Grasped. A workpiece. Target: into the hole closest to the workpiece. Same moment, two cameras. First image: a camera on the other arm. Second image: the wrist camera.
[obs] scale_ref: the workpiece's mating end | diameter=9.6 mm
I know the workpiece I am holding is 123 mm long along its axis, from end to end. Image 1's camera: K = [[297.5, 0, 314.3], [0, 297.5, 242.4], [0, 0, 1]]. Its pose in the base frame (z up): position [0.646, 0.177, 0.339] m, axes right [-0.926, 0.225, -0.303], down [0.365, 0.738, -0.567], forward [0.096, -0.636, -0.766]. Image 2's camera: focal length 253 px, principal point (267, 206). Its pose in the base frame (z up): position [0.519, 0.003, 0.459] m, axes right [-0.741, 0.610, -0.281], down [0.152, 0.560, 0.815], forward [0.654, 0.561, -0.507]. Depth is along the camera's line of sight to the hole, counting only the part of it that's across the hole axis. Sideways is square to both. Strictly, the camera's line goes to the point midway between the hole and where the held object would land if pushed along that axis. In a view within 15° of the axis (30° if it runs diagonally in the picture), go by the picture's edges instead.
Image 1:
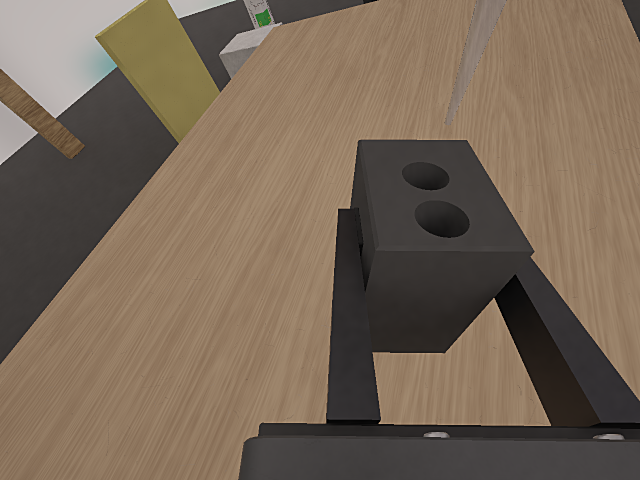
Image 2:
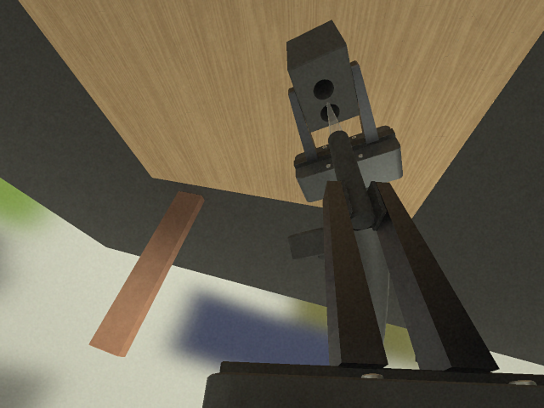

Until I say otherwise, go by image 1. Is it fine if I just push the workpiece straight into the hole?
Yes. It's lined up and straight, so guide it straight in.

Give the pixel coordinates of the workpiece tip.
(447, 123)

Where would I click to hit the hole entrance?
(425, 175)

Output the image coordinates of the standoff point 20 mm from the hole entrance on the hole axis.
(442, 124)

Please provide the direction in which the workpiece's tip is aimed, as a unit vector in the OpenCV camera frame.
[0.00, 0.65, 0.76]

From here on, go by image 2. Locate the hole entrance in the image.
(323, 89)

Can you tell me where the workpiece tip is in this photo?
(327, 103)

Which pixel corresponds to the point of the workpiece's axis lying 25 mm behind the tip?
(332, 118)

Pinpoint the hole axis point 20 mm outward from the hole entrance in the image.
(326, 100)

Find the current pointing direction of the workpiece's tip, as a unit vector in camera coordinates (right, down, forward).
[0.04, -0.73, 0.68]

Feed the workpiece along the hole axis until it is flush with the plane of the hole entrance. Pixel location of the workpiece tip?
(324, 92)

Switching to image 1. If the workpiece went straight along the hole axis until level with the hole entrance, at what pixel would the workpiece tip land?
(428, 179)
